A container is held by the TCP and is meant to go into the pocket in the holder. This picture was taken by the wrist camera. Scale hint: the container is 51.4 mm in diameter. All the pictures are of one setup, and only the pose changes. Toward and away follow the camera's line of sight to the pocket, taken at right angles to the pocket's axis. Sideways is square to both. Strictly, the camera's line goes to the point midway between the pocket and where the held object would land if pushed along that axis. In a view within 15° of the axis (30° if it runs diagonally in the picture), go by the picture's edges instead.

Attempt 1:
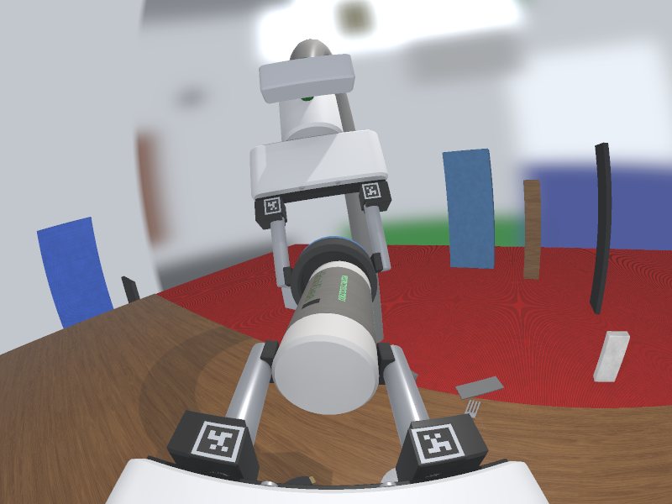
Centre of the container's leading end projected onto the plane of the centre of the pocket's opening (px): x=339, y=289

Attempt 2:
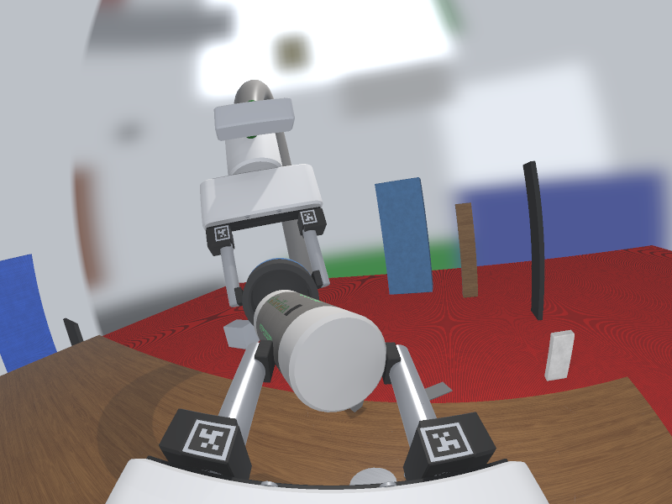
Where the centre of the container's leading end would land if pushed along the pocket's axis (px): x=282, y=308

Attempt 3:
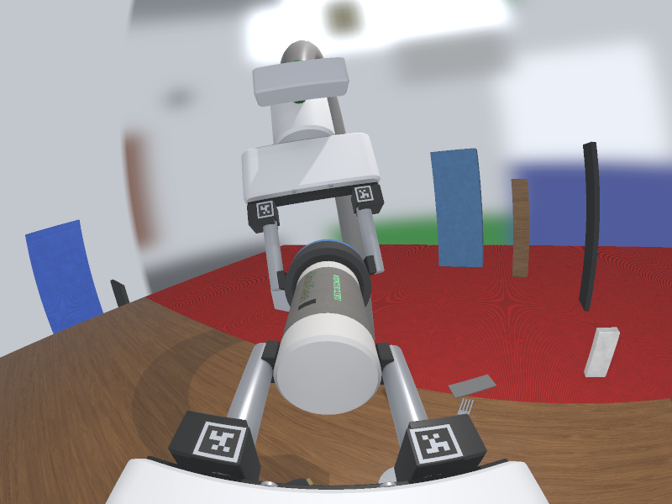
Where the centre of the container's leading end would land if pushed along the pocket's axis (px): x=327, y=289

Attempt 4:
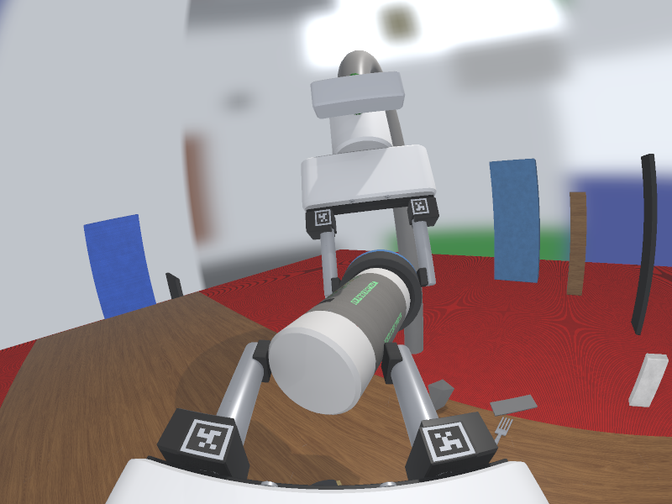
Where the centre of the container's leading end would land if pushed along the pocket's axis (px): x=379, y=293

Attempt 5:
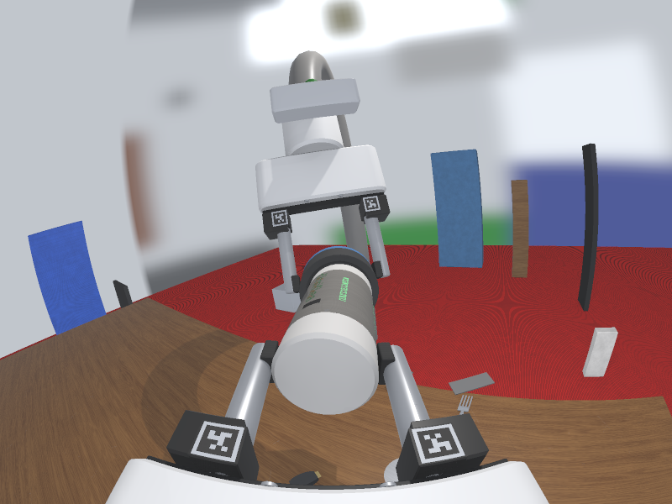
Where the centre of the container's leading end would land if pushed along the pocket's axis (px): x=339, y=284

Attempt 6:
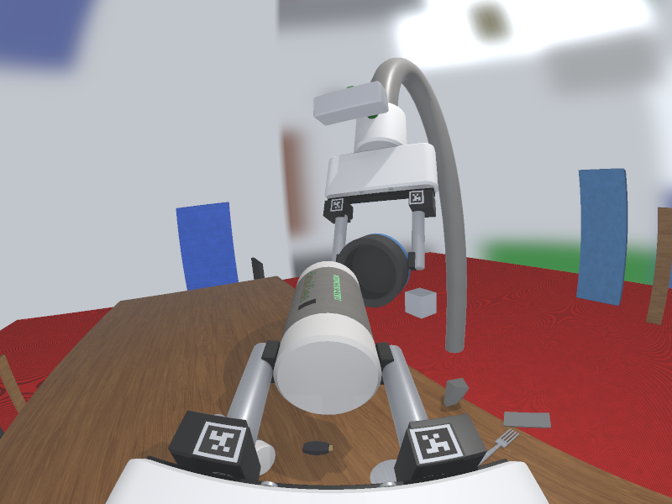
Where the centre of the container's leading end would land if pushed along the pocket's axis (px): x=359, y=270

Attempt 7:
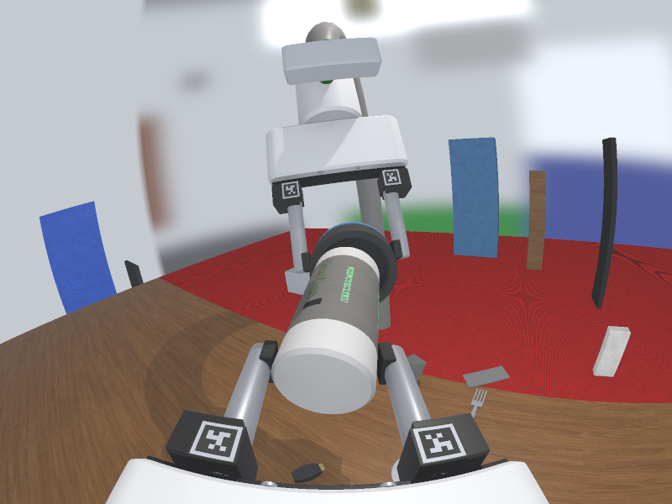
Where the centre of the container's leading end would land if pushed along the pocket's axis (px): x=347, y=273

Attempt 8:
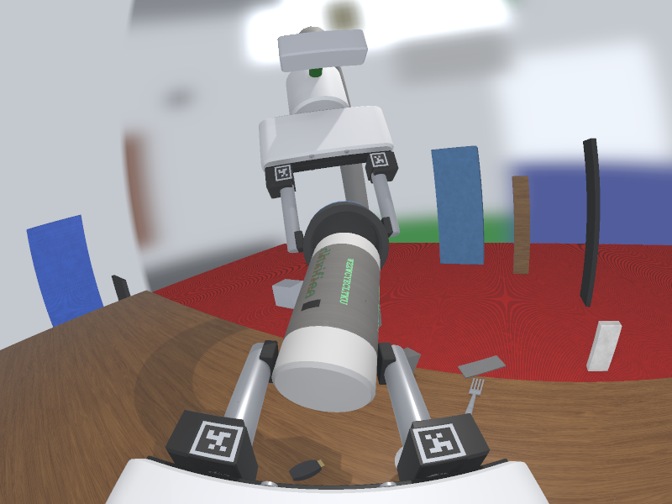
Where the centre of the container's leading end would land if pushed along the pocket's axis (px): x=345, y=253
